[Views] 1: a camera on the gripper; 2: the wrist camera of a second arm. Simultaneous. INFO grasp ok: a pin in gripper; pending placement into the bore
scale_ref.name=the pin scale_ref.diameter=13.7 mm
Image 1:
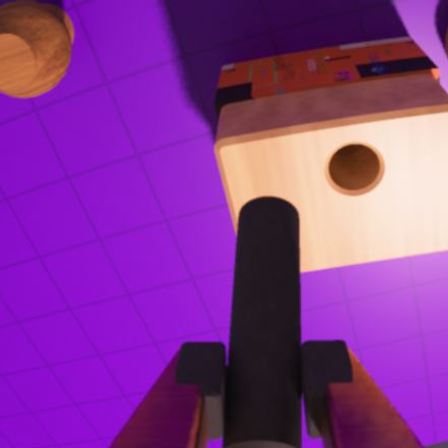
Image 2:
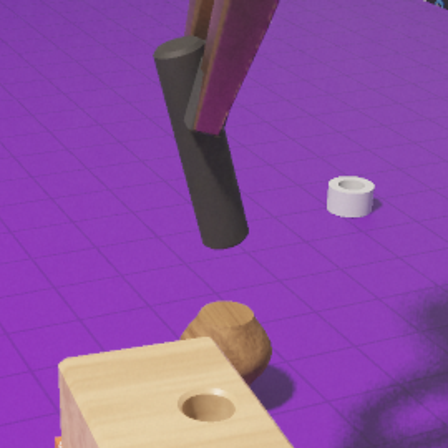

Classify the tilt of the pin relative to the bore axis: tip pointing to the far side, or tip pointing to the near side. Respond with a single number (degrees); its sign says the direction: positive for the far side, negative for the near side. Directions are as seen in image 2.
2
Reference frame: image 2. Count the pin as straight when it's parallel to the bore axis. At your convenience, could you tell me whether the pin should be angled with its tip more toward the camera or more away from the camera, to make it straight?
Toward
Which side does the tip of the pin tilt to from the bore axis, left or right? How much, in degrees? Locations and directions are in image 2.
right, 15°
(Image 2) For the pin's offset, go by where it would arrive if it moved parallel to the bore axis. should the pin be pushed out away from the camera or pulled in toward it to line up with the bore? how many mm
pulled in toward the camera, 26.1 mm
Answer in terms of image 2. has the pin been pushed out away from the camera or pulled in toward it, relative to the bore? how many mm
pushed out away from the camera, 26.1 mm
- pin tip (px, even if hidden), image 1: (269, 214)
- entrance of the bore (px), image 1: (354, 169)
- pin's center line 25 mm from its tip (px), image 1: (266, 306)
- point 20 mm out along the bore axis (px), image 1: (364, 203)
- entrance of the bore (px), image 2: (208, 404)
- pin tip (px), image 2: (226, 240)
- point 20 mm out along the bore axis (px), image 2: (211, 343)
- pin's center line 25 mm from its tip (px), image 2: (206, 159)
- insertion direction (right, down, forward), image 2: [-0.02, 0.85, 0.53]
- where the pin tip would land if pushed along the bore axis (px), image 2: (221, 358)
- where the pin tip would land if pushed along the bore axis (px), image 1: (268, 143)
